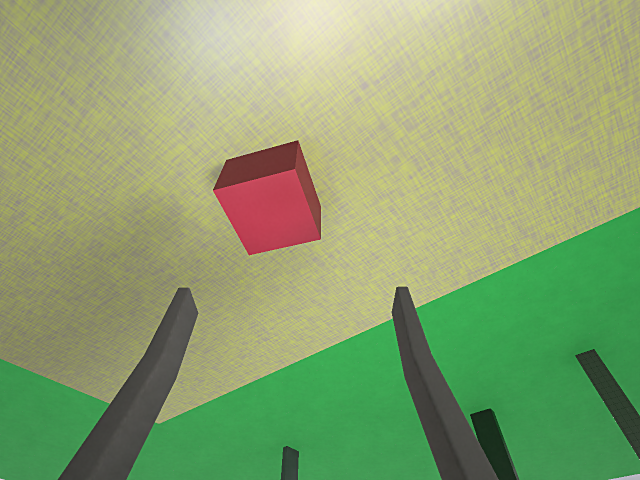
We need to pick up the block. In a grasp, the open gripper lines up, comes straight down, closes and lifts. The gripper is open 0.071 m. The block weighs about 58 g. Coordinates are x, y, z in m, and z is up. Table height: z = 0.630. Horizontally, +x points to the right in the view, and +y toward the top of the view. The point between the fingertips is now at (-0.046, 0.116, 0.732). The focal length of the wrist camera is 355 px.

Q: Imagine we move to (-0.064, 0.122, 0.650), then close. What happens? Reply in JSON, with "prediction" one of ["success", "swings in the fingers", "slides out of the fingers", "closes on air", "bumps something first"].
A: {"prediction": "success"}

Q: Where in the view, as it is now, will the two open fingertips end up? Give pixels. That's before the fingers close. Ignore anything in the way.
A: (198, 174) and (334, 173)

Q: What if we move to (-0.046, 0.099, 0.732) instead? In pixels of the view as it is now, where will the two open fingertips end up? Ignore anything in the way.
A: (204, 332) and (388, 331)

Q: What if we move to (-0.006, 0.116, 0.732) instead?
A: (306, 301) and (506, 300)
